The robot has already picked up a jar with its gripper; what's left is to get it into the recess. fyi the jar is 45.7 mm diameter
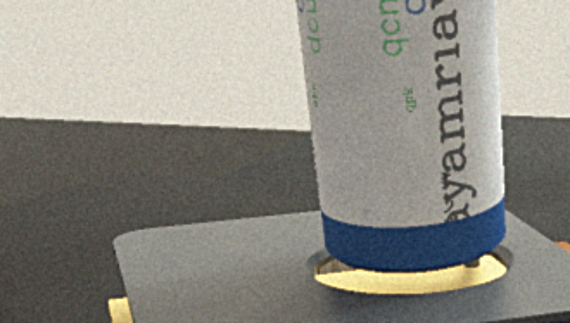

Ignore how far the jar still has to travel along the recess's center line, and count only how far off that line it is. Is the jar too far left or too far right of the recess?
right

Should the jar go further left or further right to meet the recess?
left

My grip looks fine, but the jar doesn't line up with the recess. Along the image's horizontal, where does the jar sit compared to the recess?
To the right of it.

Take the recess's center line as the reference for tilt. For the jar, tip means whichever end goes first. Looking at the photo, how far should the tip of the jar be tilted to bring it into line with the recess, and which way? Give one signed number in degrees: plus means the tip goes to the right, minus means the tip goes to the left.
-3°

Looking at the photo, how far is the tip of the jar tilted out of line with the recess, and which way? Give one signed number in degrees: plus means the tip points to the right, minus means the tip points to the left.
3°

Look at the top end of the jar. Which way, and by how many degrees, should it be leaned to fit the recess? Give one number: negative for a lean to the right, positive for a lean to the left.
-3°

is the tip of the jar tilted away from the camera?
yes
